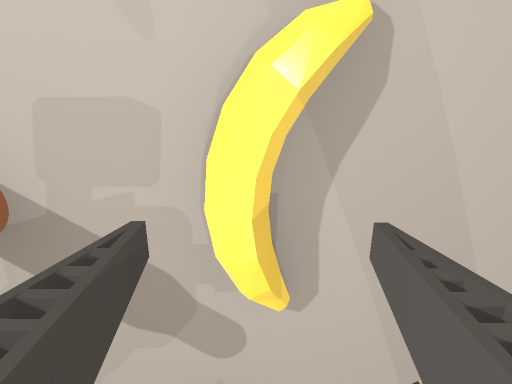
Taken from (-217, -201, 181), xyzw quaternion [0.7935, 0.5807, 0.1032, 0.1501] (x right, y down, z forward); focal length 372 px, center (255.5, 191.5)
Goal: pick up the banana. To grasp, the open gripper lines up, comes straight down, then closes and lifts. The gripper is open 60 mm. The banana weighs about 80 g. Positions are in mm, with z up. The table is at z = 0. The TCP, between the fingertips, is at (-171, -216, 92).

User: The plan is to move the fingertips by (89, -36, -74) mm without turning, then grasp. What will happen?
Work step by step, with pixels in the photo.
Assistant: Open fingertips: (190, 330) and (300, 331)
Their height above the table: 18 mm
Way in: clear.
Between the pads: nothing. They close 12 mm short of it.
Answer: The fingers miss it, and close on air.

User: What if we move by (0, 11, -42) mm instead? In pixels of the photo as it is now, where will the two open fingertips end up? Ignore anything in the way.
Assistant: (207, 176) and (369, 177)

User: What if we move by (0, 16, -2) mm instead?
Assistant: (205, 219) and (430, 221)

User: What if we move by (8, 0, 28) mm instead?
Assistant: (124, 335) and (416, 337)

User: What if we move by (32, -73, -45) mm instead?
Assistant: (52, 296) and (190, 297)

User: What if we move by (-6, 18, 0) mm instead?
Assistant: (203, 199) and (437, 201)

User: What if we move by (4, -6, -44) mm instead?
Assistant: (169, 197) and (325, 198)
